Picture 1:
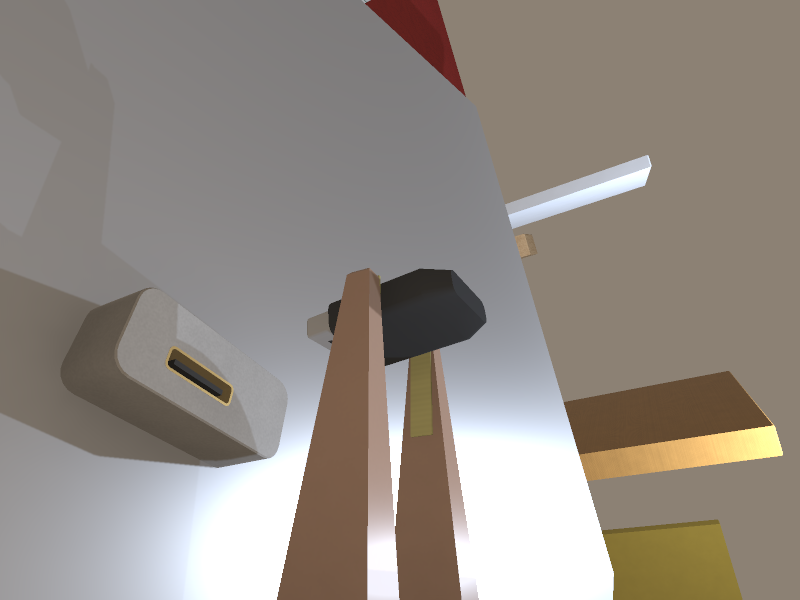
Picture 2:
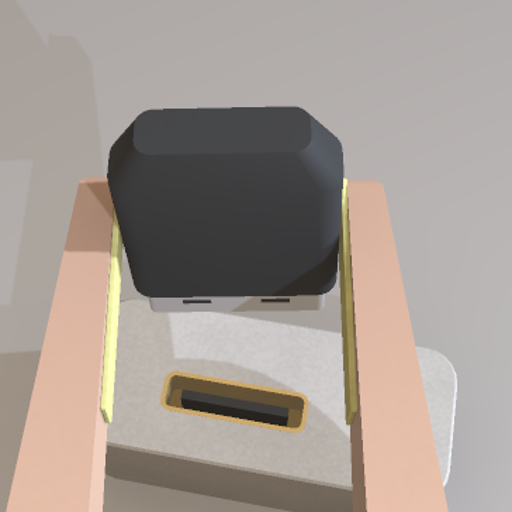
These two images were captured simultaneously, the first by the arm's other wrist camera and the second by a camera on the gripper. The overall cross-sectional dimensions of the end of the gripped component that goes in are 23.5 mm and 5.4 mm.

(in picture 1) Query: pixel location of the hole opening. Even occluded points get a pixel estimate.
(201, 377)

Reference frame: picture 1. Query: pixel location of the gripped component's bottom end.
(335, 344)

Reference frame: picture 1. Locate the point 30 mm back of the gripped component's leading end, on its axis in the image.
(441, 307)

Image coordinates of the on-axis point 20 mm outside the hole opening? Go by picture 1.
(256, 361)

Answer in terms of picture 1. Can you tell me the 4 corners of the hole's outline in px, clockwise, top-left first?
(173, 347), (232, 387), (227, 404), (166, 365)

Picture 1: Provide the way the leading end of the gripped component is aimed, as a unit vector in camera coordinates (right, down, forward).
[-0.86, 0.32, 0.39]

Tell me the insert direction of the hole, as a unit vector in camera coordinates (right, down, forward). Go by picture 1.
[-0.88, 0.26, 0.39]

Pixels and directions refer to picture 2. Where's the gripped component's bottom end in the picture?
(237, 294)

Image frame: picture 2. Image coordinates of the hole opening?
(234, 401)

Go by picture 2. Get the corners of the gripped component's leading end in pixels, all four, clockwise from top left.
(152, 278), (323, 275), (324, 311), (150, 313)

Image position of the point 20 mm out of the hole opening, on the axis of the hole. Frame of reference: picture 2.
(232, 357)

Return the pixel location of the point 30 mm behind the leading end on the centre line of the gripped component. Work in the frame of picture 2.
(225, 167)

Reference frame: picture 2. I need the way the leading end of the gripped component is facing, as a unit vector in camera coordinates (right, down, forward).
[0.04, 0.56, 0.82]

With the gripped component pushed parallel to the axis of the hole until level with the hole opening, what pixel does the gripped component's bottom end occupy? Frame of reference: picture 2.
(241, 406)

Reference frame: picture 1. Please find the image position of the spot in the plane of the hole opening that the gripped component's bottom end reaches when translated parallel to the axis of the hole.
(204, 381)

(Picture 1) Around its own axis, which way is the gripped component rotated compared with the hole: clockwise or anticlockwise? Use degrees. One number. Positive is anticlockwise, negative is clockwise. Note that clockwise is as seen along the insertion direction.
10

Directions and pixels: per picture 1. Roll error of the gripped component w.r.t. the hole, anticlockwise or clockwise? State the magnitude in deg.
Anticlockwise, 10°

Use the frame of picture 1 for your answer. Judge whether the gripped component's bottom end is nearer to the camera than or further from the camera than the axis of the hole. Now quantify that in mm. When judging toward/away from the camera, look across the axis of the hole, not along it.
Further, 0.6 mm

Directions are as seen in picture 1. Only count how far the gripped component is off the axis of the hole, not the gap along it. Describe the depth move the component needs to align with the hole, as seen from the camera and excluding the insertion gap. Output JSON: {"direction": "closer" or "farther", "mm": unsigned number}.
{"direction": "closer", "mm": 0.6}

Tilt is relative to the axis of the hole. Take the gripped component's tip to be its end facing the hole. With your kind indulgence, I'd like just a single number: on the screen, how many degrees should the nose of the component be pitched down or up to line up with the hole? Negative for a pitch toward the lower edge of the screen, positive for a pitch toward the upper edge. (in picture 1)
+3°

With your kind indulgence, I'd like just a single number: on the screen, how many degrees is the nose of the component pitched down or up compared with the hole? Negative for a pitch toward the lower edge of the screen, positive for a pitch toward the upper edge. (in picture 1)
-3°

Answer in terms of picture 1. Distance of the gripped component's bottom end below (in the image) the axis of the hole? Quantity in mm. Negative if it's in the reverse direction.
1.3

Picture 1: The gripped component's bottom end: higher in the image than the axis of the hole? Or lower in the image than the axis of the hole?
Lower

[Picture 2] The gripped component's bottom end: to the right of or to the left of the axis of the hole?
Right

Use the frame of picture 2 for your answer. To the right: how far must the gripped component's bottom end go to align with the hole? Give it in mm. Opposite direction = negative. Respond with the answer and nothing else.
-1.2
